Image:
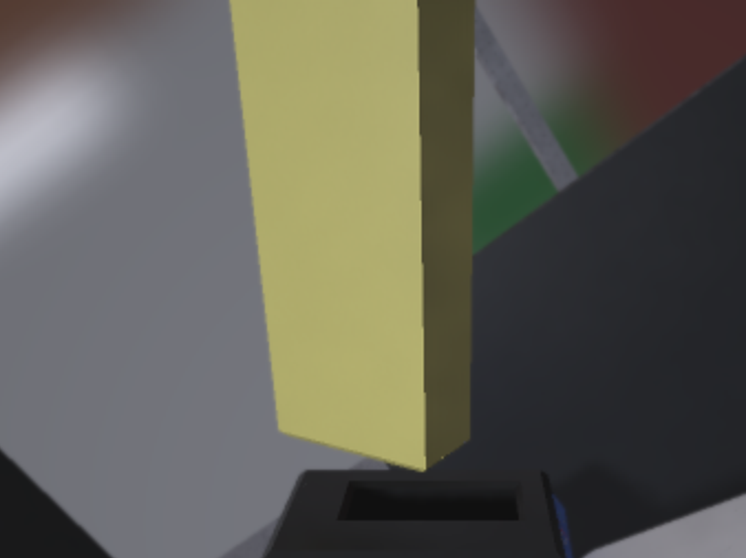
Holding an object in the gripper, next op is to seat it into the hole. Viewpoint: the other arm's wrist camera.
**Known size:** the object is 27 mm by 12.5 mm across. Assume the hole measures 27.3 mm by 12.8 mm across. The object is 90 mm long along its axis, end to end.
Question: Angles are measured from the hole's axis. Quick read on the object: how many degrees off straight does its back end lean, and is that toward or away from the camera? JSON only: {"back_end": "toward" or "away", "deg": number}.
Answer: {"back_end": "toward", "deg": 2}
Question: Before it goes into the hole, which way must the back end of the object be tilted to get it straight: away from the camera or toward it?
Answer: The back end must be tilted 2° away from the camera.
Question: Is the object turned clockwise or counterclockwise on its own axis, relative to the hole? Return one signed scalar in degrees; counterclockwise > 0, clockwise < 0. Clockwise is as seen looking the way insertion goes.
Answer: -30
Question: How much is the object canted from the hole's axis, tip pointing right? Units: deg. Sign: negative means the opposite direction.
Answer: 0
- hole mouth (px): (433, 499)
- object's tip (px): (373, 442)
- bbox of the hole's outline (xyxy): [343, 483, 519, 517]
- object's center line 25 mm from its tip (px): (365, 276)
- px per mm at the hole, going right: 6.2
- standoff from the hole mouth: 1.07 cm
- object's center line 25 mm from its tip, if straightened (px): (364, 275)
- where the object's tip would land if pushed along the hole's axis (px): (377, 504)
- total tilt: 2°
